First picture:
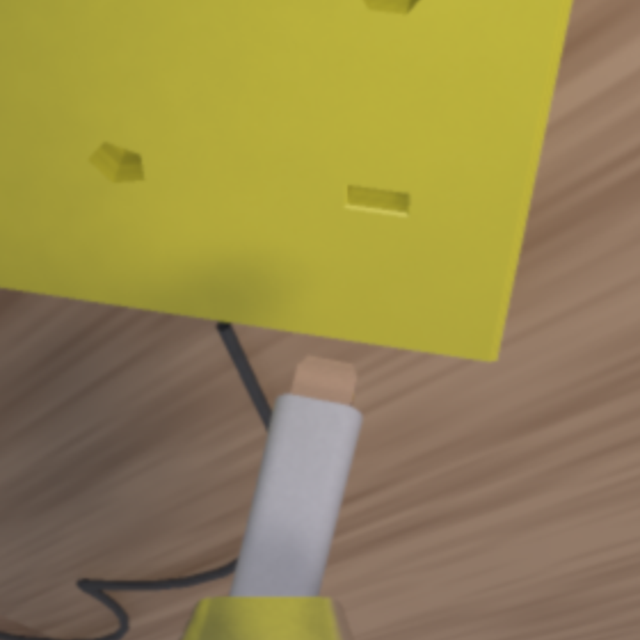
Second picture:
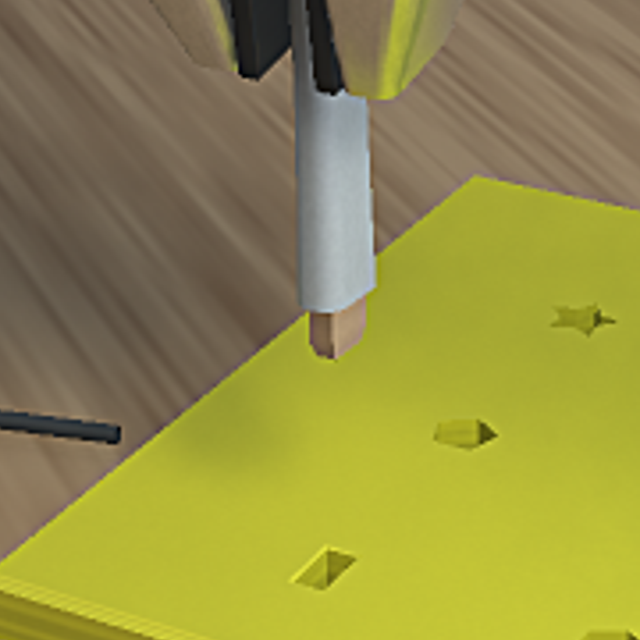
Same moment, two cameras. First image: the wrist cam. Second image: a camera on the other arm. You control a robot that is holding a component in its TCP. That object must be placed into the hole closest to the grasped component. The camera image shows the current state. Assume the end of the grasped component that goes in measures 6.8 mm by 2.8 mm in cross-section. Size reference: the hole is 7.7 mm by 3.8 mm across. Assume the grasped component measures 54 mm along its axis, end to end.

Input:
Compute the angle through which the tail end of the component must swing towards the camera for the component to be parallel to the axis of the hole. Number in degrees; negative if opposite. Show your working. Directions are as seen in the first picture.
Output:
Tip at [330, 364]
20 mm back along its center line: [291, 525]
If it were straight, that would be at [295, 522]
The difference has a component of 4.1 px farther from the camera
At about 4.26 px/mm, that's 4.1 / 4.26 = 1.0 mm
Its tail end leans asin(1.0 / 20) = 3° that way, so its tip points closer to the camera
Answer: 3

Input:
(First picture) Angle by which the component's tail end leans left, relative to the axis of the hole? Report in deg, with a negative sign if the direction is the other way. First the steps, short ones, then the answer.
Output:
Tip at [330, 364]
20 mm back along its center line: [291, 525]
If it were straight, that would be at [295, 522]
The difference has a component of 4.0 px left
At about 9.64 px/mm, that's 4.0 / 9.64 = 0.4 mm
Its tail end leans asin(0.4 / 20) = 1° that way, so its tip points right
Answer: 1

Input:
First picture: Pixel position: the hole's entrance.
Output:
[376, 200]

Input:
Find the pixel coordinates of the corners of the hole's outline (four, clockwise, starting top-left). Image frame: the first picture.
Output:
[346, 186], [408, 195], [406, 215], [346, 206]

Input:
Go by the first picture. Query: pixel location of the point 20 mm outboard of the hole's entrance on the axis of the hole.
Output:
[350, 327]

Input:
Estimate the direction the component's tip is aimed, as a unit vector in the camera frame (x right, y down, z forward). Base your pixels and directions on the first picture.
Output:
[0.20, -0.82, 0.54]

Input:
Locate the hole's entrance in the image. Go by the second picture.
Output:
[325, 567]

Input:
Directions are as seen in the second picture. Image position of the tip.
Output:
[338, 348]

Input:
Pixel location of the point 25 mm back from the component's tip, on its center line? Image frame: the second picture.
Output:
[331, 117]

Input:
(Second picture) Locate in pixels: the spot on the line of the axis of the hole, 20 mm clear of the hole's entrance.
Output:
[324, 404]

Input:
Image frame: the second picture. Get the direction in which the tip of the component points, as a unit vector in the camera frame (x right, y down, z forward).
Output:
[0.03, 0.87, 0.49]

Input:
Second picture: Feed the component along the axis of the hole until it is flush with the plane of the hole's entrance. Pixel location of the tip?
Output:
[339, 564]

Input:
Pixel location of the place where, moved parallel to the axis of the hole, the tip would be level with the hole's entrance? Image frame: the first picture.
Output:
[367, 193]
